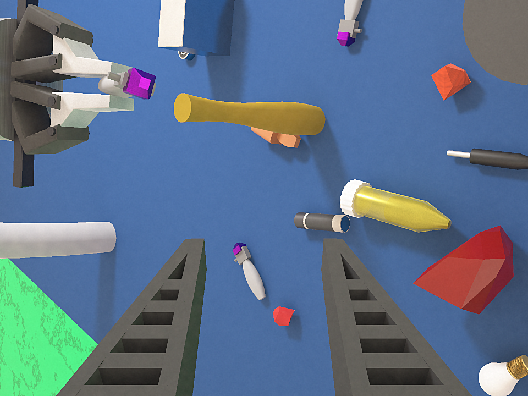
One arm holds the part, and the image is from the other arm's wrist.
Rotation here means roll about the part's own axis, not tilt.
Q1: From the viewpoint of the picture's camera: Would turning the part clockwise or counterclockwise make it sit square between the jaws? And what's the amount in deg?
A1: counterclockwise, 12.6 degrees
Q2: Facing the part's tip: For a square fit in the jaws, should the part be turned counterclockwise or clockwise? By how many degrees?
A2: counterclockwise, 12.6 degrees
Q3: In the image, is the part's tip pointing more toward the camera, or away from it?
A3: toward
